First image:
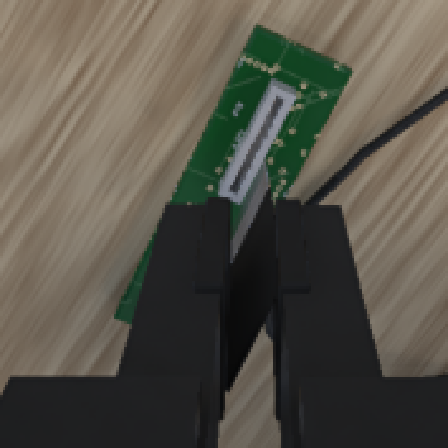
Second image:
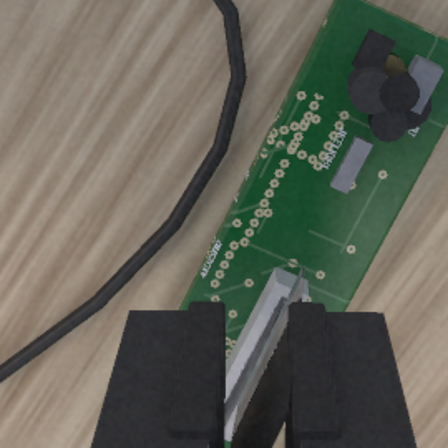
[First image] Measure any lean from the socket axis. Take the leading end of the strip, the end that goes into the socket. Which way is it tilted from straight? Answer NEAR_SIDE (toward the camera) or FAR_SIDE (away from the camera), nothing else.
NEAR_SIDE
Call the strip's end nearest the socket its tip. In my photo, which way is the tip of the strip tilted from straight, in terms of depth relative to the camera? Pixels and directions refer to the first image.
Toward the camera
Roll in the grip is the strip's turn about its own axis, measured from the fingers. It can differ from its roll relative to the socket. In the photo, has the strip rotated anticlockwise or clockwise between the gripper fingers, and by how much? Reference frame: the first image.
It has rotated 22° clockwise between the fingers.
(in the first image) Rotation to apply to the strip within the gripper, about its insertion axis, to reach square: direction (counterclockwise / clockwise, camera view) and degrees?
counterclockwise, 22°
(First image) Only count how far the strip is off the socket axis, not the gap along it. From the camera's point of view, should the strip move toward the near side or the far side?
Toward the near side.
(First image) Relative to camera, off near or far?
Far
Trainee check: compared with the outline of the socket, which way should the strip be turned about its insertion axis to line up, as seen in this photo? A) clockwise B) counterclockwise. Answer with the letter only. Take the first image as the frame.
A
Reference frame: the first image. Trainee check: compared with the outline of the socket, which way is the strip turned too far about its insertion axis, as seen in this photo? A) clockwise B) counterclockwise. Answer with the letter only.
B
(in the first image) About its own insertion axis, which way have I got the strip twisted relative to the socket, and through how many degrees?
Counterclockwise, through 2 degrees.
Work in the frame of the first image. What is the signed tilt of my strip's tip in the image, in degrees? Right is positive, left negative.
-5°
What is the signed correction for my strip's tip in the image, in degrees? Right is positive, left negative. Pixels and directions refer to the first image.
5°
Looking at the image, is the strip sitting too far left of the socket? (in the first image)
Yes
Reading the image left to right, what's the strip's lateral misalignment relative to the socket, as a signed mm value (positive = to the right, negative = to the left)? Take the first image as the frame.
-3 mm
